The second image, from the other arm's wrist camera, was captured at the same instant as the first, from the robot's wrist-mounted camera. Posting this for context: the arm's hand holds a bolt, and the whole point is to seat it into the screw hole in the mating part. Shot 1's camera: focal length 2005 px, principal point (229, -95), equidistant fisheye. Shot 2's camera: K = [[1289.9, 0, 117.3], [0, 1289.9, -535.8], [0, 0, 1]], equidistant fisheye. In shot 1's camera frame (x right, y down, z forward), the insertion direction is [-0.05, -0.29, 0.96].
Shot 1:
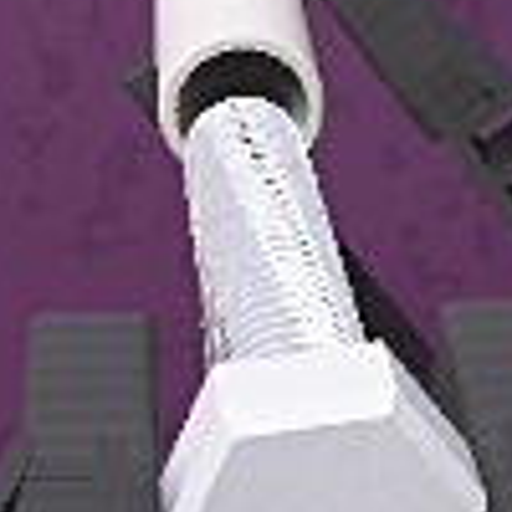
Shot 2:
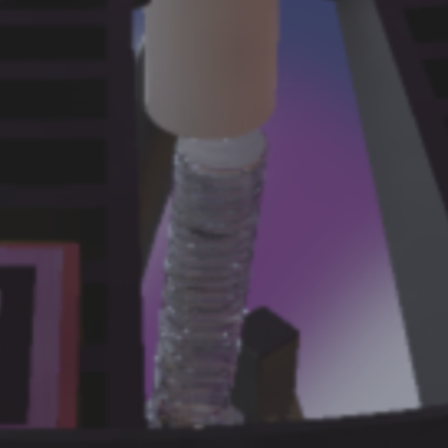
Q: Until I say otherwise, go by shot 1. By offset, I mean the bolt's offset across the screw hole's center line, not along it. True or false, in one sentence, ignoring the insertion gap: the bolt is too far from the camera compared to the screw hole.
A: True, it is too far from the camera.
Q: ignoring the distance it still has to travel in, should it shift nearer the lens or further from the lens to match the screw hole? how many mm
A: nearer the lens, 2.4 mm
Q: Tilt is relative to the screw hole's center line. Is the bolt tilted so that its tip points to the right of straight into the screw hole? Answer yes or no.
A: no
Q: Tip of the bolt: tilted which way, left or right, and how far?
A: 1.5° to the left
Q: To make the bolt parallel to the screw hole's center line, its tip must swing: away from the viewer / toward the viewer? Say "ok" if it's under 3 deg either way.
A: Toward
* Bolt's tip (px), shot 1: (243, 153)
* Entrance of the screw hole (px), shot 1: (242, 111)
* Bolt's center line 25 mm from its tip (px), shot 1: (264, 249)
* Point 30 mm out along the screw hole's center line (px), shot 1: (260, 248)
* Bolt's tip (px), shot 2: (223, 141)
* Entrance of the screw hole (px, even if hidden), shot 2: (210, 104)
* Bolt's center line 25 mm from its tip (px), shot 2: (207, 270)
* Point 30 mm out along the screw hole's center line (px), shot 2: (208, 270)
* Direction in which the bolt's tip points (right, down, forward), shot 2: [0.04, -0.98, -0.19]
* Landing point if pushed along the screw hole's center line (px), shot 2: (223, 112)
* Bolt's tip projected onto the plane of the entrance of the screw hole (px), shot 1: (241, 134)
